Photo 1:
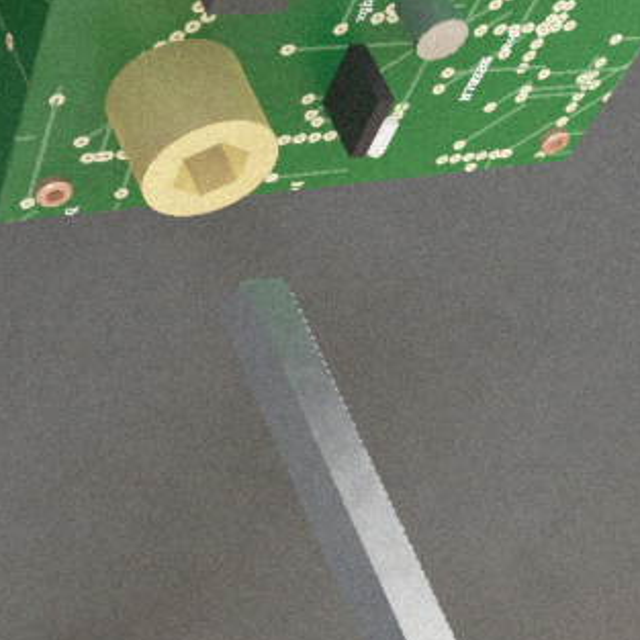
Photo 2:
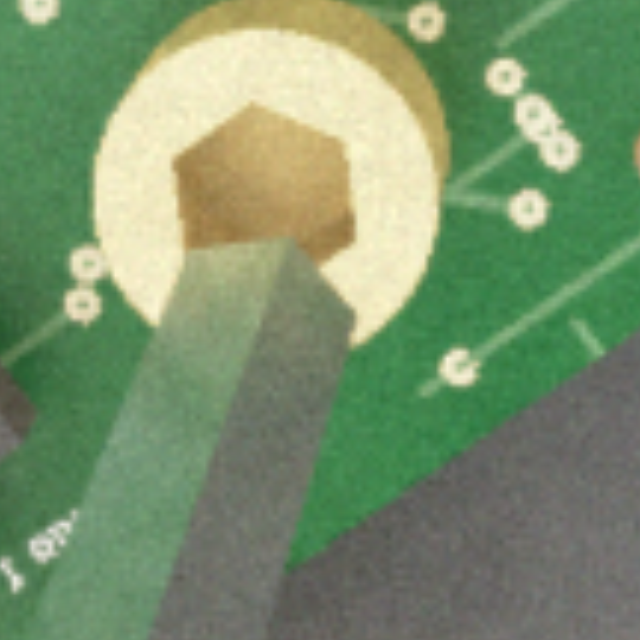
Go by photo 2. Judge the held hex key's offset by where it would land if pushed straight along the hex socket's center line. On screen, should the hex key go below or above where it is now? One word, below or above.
above
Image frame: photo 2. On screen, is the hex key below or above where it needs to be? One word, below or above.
below
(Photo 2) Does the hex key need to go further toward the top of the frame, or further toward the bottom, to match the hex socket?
Further toward the top
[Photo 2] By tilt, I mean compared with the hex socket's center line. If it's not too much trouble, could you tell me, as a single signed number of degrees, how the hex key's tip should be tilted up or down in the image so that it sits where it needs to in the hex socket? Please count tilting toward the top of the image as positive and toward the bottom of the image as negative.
-7°
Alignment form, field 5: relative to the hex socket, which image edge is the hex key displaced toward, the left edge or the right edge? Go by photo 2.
Right edge
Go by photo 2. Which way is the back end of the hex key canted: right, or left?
It's canted left.
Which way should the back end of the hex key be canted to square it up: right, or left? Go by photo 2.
It should be canted right.
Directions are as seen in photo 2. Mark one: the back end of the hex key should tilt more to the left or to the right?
right
